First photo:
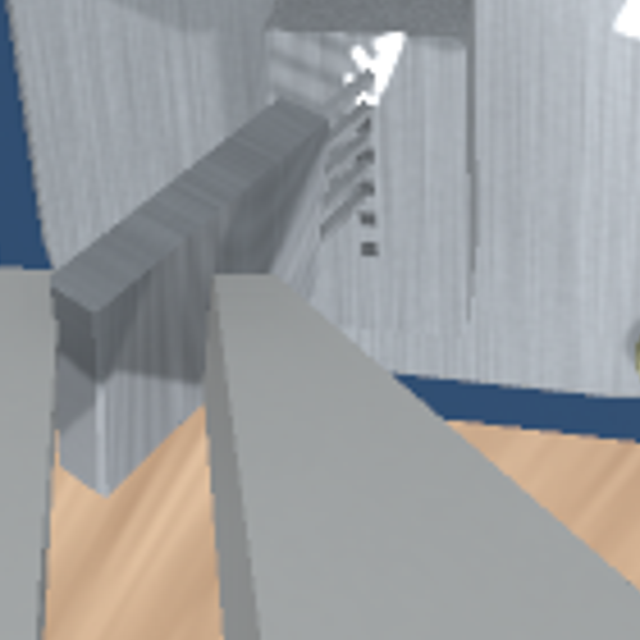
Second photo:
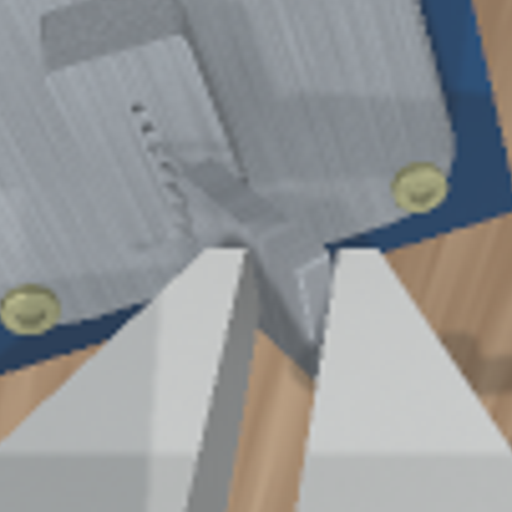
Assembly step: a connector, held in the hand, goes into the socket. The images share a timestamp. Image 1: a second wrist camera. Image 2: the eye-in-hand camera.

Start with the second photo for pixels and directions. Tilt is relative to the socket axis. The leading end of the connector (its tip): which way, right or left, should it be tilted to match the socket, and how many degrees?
Right, 24°
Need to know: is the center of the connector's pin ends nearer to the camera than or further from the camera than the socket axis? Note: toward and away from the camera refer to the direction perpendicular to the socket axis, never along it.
further
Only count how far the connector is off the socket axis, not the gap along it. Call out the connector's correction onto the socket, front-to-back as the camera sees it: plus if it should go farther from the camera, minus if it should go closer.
-4.4 mm
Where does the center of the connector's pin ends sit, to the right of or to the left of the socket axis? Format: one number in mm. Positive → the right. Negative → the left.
0.6
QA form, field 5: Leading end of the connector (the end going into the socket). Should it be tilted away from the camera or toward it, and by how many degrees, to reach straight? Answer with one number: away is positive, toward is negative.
-6°
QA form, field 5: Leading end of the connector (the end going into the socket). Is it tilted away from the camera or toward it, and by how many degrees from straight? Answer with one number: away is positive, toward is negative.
6°
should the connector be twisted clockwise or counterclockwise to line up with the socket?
counterclockwise
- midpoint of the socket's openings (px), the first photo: (365, 188)
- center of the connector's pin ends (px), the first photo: (365, 137)
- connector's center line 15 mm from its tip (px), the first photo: (231, 256)
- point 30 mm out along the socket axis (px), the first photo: (287, 531)
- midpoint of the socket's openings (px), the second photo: (156, 149)
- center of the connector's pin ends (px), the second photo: (169, 187)
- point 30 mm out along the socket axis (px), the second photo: (191, 358)
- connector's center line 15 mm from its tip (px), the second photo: (247, 253)
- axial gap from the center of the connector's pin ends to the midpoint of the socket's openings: 0.7 mm
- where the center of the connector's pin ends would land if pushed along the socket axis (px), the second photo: (168, 183)
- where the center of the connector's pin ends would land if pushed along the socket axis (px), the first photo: (367, 132)
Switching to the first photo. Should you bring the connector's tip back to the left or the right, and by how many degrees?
The left, 23°
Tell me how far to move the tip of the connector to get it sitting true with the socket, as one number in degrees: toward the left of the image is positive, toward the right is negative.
23°
